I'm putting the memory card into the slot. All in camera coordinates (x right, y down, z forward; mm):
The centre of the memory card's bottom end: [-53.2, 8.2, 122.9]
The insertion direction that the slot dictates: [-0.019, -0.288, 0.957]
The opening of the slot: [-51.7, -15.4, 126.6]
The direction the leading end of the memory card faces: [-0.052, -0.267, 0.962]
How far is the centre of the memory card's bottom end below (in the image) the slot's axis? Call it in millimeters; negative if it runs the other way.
+21.5

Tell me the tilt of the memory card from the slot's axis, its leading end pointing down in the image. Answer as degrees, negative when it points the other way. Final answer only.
+1

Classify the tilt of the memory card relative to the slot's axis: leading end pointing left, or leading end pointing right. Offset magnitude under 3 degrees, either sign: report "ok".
ok
